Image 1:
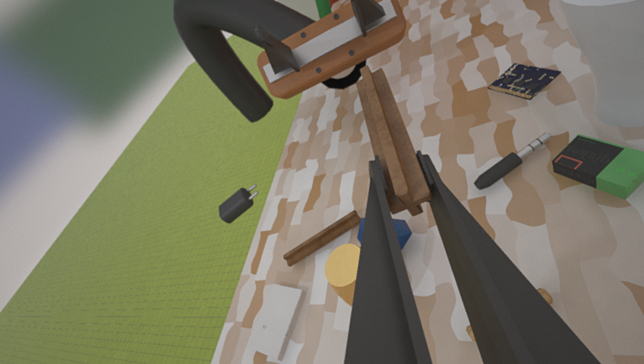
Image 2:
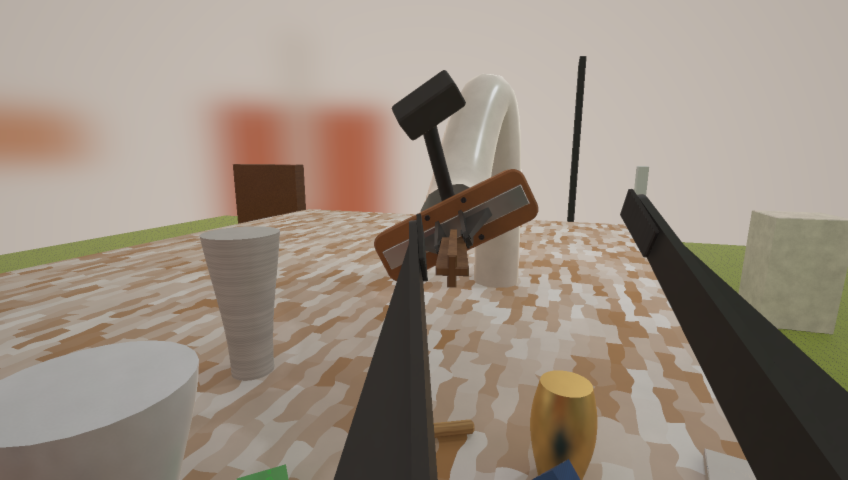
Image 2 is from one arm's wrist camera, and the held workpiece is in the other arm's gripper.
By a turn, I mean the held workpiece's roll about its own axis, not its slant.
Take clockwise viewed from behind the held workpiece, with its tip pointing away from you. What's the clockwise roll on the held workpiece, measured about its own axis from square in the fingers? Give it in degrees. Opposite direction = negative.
-27.0
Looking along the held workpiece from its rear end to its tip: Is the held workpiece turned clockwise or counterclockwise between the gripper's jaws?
counterclockwise
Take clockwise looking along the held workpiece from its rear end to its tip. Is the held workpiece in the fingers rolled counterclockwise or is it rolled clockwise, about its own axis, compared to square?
counterclockwise
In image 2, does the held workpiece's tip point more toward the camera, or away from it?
toward
